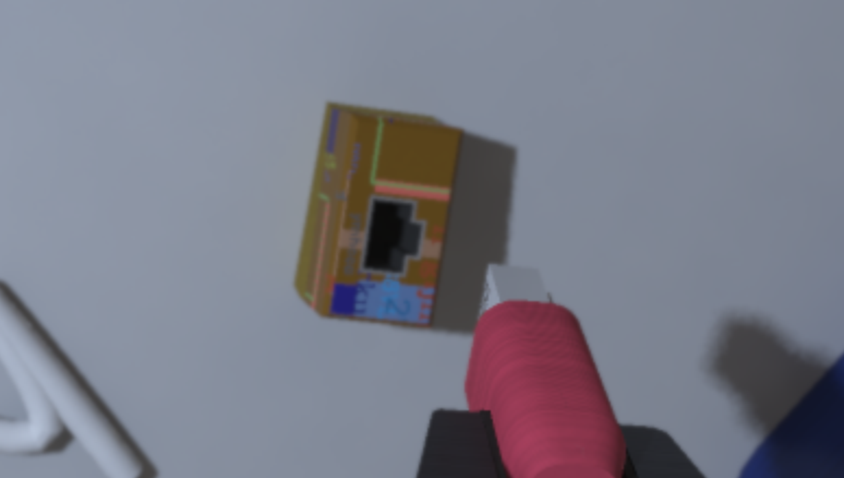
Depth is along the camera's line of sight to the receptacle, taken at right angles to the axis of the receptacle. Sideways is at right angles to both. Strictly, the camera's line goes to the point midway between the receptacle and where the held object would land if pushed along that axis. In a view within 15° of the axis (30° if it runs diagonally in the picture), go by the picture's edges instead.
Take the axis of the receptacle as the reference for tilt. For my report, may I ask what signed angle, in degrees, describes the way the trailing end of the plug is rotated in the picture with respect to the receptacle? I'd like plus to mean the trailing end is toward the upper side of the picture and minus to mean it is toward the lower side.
-19°
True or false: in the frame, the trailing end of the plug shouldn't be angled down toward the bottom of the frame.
True
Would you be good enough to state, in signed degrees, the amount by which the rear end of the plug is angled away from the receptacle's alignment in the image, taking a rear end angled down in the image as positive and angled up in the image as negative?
+19°
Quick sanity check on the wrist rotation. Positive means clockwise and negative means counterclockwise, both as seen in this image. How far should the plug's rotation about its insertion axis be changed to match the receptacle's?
4°
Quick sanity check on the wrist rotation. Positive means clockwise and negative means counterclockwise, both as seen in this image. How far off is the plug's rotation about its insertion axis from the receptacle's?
-4°
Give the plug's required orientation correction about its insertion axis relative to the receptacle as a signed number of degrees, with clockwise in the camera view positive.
4°
